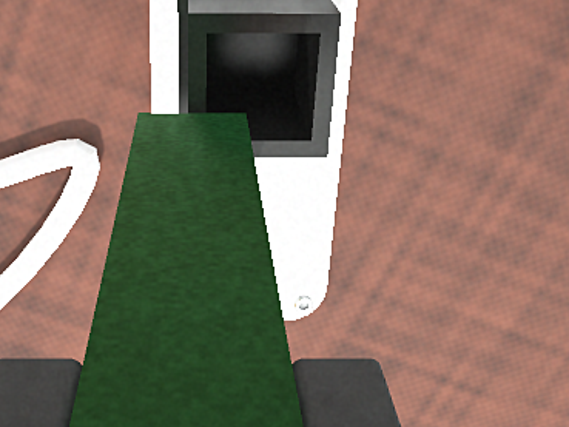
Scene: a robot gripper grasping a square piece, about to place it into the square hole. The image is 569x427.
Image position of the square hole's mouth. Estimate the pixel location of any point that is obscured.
(261, 88)
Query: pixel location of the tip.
(191, 164)
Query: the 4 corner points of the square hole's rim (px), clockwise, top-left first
(206, 33), (320, 33), (311, 140), (205, 140)
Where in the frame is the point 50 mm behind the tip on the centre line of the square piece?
(189, 318)
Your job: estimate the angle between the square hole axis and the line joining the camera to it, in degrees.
18°
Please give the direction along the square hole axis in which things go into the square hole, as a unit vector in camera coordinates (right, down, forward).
[0.00, -0.51, 0.86]
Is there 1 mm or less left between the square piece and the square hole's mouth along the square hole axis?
No
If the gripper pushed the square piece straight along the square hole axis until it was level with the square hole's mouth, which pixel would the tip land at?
(191, 157)
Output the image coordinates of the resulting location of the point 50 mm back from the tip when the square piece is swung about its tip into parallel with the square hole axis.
(192, 330)
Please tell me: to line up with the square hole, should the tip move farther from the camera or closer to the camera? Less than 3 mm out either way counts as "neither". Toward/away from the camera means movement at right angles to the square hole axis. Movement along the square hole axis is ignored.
Closer
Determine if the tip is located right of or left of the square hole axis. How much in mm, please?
Left, 13.0 mm
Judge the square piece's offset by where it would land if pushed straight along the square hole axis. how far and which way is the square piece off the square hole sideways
13.0 mm left
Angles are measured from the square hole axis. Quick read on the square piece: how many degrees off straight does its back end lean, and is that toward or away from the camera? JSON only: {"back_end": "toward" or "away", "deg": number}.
{"back_end": "toward", "deg": 2}
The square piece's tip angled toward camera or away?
away
